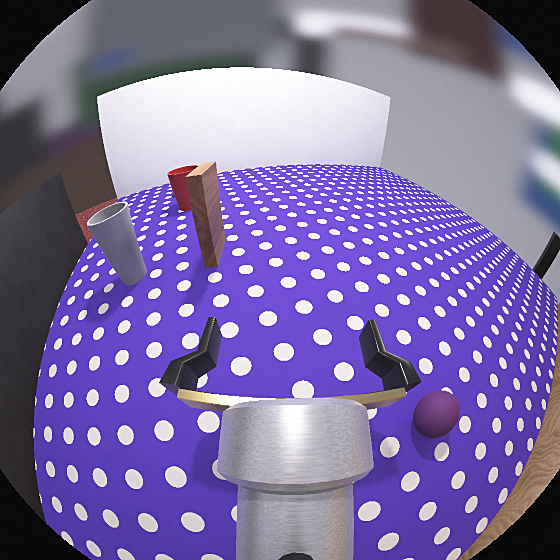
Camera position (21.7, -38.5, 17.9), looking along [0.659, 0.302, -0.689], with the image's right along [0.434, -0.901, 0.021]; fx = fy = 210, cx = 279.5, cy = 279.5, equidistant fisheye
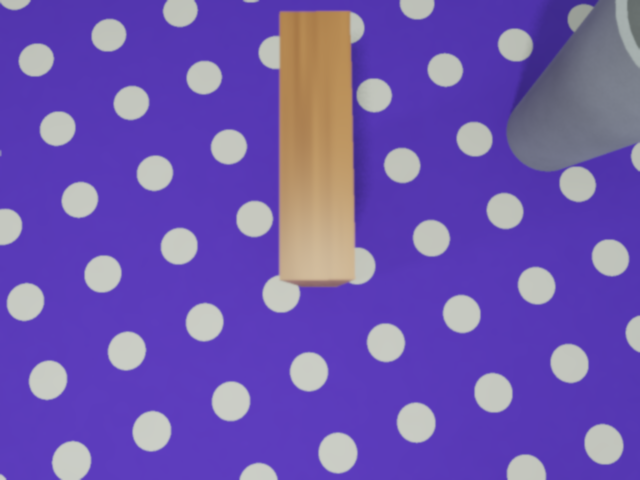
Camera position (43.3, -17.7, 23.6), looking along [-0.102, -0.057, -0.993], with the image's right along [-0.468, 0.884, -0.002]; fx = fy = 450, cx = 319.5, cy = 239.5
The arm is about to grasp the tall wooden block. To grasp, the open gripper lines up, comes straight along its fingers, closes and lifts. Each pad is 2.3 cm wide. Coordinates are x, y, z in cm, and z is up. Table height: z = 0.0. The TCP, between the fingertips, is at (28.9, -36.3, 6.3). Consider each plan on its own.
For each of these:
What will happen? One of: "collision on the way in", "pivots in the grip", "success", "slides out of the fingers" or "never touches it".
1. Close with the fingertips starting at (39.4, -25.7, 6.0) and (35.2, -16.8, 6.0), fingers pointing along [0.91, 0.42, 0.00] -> success
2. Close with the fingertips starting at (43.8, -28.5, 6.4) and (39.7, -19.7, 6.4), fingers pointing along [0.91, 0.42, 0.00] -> collision on the way in
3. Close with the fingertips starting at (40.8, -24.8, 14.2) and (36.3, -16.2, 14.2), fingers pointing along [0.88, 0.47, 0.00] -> never touches it
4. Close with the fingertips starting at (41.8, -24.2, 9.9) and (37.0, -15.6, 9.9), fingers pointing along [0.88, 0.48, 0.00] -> success
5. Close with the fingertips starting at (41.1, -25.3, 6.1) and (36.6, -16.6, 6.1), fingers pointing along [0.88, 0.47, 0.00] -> success
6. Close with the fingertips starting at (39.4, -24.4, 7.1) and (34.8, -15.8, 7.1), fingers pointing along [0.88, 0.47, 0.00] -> success
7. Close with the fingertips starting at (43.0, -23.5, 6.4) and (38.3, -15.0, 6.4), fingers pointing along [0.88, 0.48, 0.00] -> success
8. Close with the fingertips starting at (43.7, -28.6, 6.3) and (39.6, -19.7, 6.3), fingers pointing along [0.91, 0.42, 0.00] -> collision on the way in
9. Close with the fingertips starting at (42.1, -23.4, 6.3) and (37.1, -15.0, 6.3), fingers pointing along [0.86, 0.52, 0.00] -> success
